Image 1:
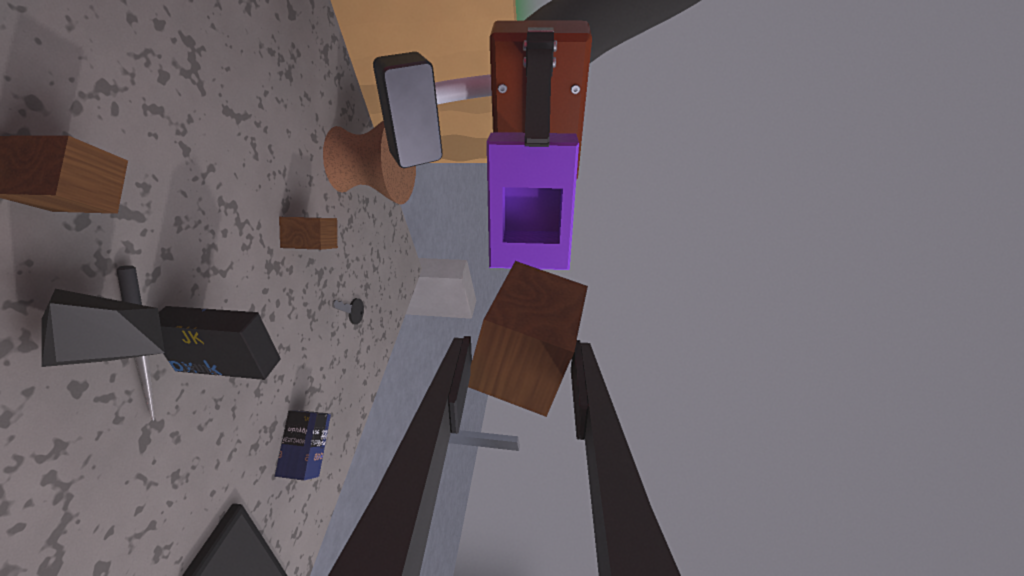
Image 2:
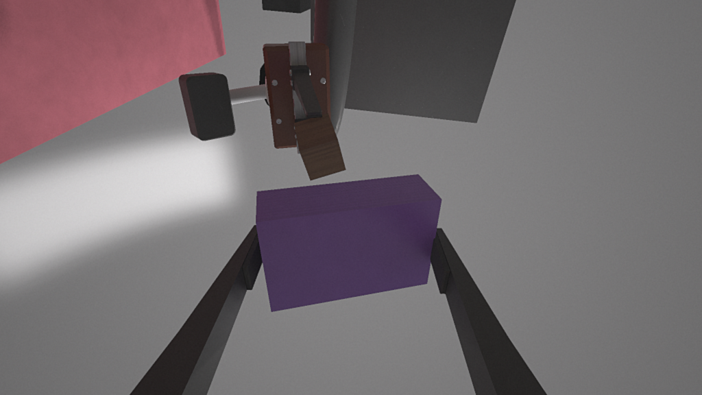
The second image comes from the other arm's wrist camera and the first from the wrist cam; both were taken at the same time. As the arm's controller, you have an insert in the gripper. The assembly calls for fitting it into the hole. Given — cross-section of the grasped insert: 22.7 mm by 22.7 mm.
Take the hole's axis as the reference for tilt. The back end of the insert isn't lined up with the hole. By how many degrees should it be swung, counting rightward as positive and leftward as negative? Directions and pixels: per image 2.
-4°

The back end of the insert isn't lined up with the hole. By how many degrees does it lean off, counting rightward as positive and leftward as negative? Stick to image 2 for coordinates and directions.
+4°

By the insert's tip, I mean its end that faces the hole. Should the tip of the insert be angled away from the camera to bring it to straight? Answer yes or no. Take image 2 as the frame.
no

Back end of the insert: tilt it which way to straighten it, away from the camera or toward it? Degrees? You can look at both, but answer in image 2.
Away from the camera, 10°

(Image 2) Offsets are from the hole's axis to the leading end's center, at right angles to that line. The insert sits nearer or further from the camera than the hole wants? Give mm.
Further, 4.3 mm.

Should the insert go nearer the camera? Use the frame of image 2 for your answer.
Yes
